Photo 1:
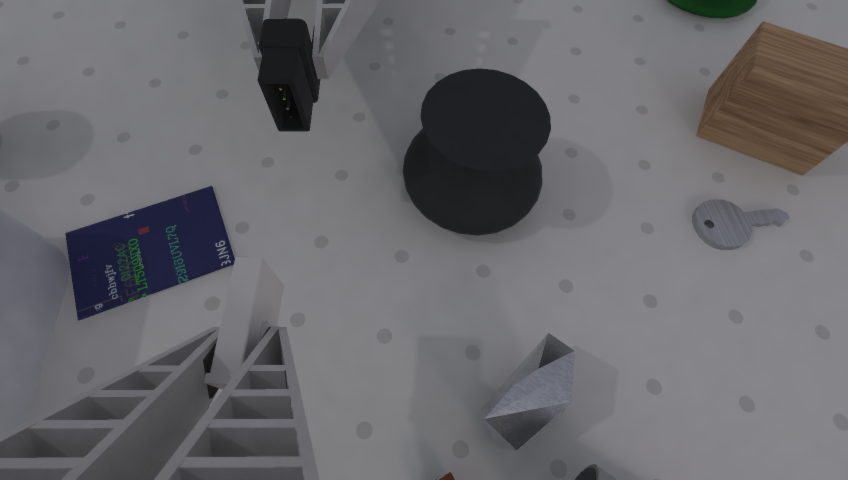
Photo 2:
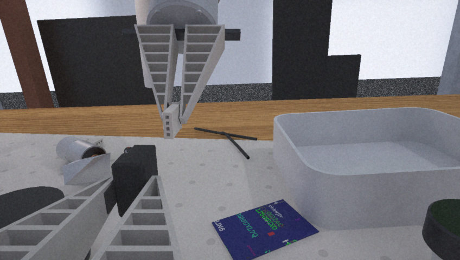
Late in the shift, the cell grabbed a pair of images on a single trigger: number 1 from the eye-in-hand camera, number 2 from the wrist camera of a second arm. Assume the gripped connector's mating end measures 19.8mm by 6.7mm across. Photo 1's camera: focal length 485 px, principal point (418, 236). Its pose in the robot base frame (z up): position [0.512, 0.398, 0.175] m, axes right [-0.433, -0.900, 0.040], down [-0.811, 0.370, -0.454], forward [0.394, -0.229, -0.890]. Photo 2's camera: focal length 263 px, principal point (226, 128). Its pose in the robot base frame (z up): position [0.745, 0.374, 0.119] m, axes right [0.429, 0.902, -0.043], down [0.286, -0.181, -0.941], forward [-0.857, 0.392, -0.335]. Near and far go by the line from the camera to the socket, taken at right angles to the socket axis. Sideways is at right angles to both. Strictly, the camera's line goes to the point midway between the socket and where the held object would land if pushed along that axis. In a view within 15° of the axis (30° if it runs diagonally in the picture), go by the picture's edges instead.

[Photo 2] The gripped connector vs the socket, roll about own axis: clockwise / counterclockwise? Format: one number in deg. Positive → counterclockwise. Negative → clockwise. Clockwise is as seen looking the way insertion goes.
0
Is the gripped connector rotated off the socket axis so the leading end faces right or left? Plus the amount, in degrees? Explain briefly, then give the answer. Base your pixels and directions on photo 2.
Leading end at (167, 126)
20 mm back along its center line: (174, 118)
If it were straight, that would be at (173, 117)
The difference has a component of 1.3 px right
At about 1.32 px/mm, that's 1.3 / 1.32 = 1.0 mm
Its tail end leans asin(1.0 / 20) = 3° that way, so its leading end points left
Answer: left, 3 degrees
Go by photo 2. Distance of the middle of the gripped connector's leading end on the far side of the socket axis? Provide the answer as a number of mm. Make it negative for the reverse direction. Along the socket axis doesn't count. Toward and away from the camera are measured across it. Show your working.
Photo 2: leading end at (167, 126), socket at (147, 166)
Photo 1: leading end at (261, 271), socket at (285, 107)
Let g be the gap along the axis, d the offset away from photo 2's camera, and s the offset to the right in photo 2
s ≈ -2.7 mm
In photo 2 it looks 30.4 mm out along the axis: 0.52 g - 0.85 d - 0.02 s = 30.4
In photo 1 it looks 40.7 mm out along the axis: 0.77 g + 0.37 d + 0.51 s = 40.7
Solving: g = 55.5 mm, d = -1.8 mm
Answer: -1.8
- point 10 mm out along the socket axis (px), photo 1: (281, 133)
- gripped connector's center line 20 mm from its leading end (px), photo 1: (246, 351)
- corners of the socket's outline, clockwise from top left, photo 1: (264, 84), (288, 83), (304, 128), (282, 128)
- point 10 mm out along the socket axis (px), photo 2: (152, 157)
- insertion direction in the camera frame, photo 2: [0.00, 0.32, -0.95]
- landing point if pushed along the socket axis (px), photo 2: (144, 160)
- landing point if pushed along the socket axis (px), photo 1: (286, 100)
